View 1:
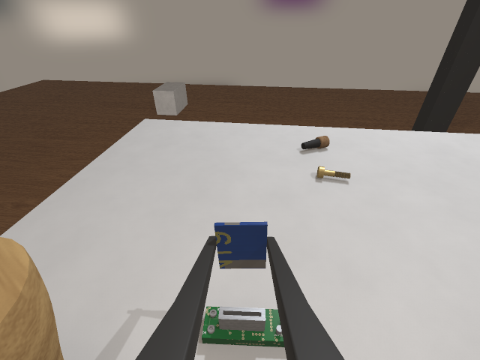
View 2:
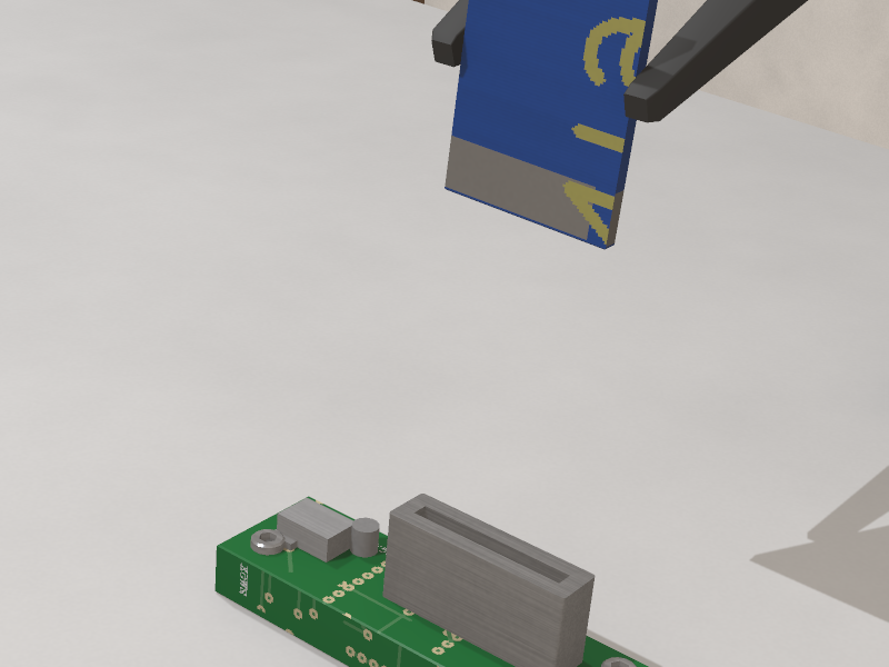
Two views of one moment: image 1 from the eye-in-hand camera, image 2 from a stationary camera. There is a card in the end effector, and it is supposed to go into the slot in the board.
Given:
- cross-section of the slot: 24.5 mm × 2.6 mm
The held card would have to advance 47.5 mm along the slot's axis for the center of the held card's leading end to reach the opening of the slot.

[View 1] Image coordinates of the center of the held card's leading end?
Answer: (242, 267)

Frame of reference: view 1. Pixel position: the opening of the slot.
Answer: (242, 313)

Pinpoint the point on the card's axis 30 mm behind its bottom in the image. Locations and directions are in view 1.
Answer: (240, 226)

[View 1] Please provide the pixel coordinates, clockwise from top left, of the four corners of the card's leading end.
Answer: (220, 265), (265, 265), (265, 268), (219, 269)

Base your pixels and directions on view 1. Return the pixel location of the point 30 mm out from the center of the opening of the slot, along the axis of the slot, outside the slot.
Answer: (242, 286)

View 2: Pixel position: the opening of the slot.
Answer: (490, 543)

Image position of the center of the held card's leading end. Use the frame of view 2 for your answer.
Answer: (527, 217)

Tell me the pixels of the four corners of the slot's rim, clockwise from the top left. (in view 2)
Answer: (414, 512), (425, 506), (569, 575), (559, 583)

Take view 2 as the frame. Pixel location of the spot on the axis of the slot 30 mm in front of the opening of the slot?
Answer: (513, 344)

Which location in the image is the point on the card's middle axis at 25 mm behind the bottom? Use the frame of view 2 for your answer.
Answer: (557, 20)

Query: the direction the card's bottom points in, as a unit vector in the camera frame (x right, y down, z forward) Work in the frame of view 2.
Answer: [-0.12, 0.89, 0.43]

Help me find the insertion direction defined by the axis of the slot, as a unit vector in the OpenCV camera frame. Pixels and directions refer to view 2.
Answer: [-0.09, 0.90, 0.42]

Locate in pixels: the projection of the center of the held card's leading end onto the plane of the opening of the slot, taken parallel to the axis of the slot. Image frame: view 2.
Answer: (489, 543)

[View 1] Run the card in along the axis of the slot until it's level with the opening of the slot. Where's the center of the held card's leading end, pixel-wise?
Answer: (242, 313)

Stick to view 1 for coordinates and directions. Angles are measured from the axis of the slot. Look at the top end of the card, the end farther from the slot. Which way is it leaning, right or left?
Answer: Left

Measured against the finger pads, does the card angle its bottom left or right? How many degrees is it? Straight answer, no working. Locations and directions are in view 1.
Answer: right, 2.1°

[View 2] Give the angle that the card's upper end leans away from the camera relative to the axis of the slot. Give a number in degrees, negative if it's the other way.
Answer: -0.7

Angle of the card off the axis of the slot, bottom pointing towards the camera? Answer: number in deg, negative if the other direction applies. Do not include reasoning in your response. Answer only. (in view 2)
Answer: -0.7

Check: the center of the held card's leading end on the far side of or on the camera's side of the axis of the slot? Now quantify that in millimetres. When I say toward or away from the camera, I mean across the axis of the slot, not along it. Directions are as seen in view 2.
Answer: camera's side, 0.1 mm
